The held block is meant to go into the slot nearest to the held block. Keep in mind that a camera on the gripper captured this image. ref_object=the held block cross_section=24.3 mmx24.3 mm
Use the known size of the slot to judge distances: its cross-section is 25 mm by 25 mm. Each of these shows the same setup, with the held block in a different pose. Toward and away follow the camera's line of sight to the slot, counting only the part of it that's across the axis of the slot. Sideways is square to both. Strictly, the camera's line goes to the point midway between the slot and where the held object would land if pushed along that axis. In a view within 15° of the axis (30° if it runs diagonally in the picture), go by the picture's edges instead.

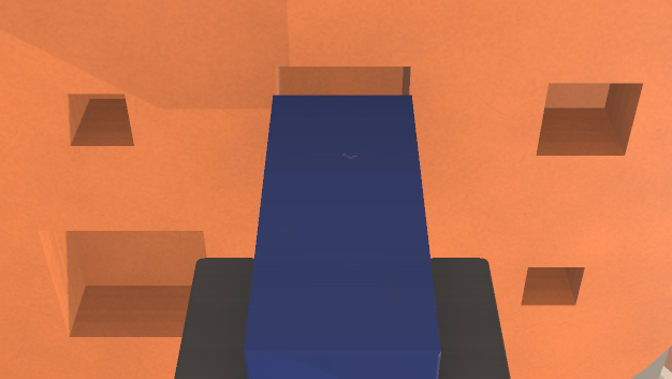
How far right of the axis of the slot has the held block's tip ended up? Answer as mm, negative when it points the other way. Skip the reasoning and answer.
0.0

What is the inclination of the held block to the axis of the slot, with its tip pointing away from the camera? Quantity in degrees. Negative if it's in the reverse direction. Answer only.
0

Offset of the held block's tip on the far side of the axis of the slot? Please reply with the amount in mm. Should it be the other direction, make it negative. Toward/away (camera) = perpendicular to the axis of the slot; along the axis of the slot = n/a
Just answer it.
0.0

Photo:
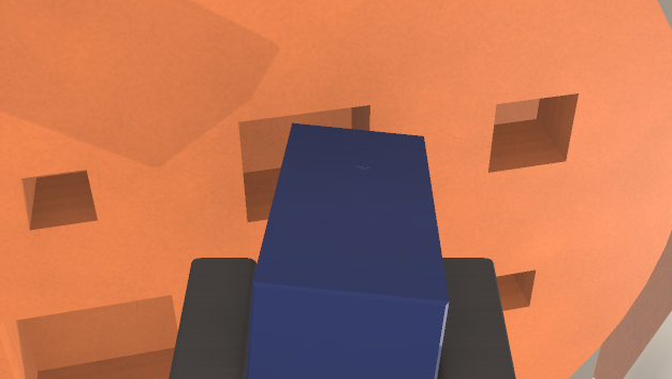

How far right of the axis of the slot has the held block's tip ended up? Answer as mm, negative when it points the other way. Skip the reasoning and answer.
6.8

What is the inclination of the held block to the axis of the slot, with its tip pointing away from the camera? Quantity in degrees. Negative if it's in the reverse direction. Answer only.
18

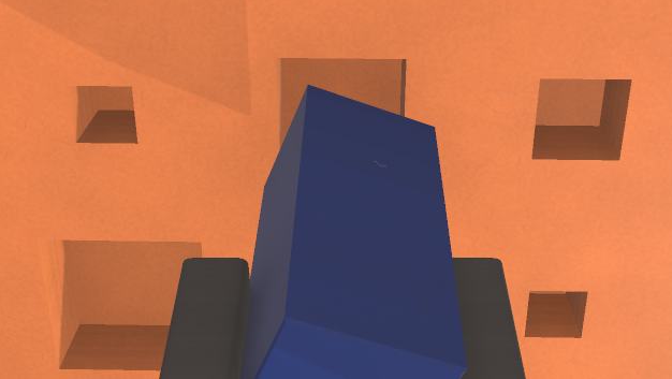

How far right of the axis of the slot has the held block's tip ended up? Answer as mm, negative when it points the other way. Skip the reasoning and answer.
1.6

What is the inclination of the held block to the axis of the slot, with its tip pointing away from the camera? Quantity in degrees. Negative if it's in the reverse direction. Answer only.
-8

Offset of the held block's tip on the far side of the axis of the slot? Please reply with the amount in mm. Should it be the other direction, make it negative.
2.1

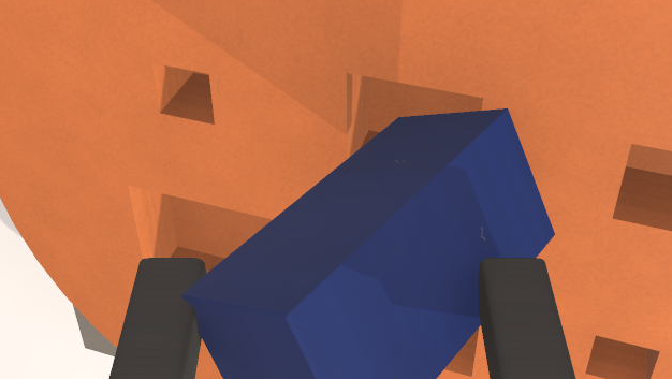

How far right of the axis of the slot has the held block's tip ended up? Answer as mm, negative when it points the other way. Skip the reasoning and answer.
13.0

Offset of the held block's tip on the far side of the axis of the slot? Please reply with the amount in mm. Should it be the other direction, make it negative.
-3.2

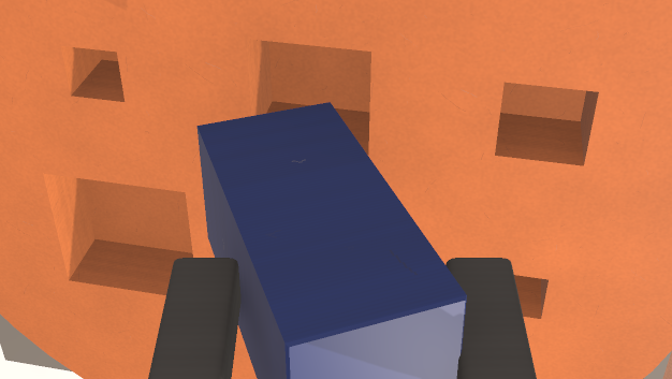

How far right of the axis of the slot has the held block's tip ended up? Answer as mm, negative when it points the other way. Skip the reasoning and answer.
-2.1

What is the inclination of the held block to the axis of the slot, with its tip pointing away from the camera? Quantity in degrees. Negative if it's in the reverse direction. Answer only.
16

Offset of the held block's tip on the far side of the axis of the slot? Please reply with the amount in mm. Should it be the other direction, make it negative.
3.0

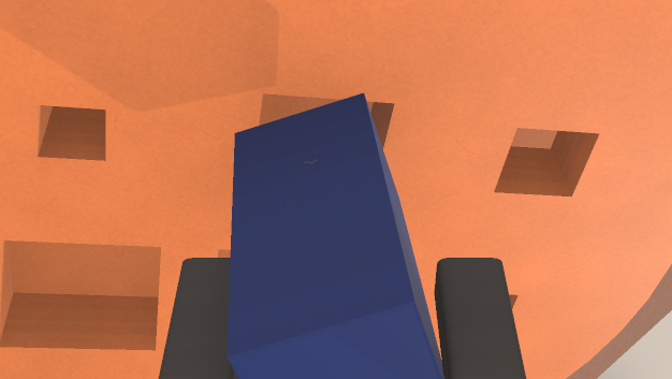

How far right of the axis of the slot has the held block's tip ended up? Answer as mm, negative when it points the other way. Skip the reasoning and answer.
-0.4

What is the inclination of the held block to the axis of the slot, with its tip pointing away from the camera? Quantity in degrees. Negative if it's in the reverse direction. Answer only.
8

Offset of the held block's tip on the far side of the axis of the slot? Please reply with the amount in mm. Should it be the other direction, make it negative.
-3.2
